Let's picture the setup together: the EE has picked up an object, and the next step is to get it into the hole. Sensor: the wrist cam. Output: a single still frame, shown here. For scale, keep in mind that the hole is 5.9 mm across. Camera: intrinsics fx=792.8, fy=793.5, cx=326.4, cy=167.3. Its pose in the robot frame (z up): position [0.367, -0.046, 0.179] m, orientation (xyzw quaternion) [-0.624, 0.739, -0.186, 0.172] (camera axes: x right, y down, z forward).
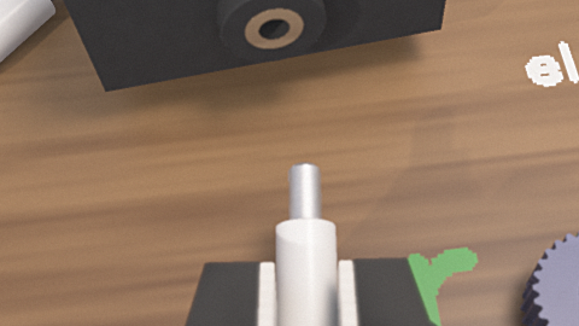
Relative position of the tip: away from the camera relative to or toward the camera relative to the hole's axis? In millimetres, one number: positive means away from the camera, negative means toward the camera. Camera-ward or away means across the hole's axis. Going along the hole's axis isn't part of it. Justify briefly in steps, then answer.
Tip at [304, 166], hole at [274, 29]
Gap along the axis ≈ 27.2 mm
Pushed straight in, it lands at [276, 43]
Its miss has a component of 14.4 px away from the camera
Scale that way ≈ 3.42 px/mm
Offset = 14.4 / 3.42 = 4.2 mm
=> 4.2

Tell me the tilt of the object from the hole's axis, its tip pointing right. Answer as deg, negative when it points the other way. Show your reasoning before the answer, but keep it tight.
Tip at [304, 166]
20 mm back along its center line: [306, 280]
If it were straight, that would be at [329, 272]
The difference has a component of 23.7 px left
At about 6.2 px/mm, that's 23.7 / 6.2 = 3.8 mm
Its back end leans asin(3.8 / 20) = 11° that way, so its tip points right
=> 11

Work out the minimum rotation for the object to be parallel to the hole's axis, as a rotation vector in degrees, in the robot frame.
[0, 8, 11]

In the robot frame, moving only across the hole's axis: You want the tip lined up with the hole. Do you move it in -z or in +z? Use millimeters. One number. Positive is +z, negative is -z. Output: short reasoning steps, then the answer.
Move right ≈ 0.3 mm, along [0.05, -1.00, 0.07]
Move away from the camera ≈ -4.2 mm, along [0.00, -0.07, -1.00]
z: 0.3 × 0.07 + -4.2 × -1.0 = 4.2 mm
=> 4.2

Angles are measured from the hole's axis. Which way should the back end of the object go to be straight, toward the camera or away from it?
Toward the camera, by 8°.

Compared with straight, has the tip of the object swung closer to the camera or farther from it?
closer

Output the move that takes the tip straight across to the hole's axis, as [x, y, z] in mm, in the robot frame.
[0.0, 0.0, 4.2]

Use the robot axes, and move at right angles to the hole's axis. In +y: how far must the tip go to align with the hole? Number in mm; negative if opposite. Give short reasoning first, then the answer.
Move right ≈ 0.3 mm, along [0.05, -1.00, 0.07]
Move away from the camera ≈ -4.2 mm, along [0.00, -0.07, -1.00]
y: 0.3 × -1.0 + -4.2 × -0.07 = 0.0 mm
=> 0.0
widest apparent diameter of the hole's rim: 32 px
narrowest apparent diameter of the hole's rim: 21 px
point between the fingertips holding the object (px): [307, 305]
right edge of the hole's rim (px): [290, 25]
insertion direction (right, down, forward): [-0.21, -0.85, 0.48]
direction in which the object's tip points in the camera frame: [-0.03, -0.93, 0.36]
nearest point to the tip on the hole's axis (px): [303, 153]
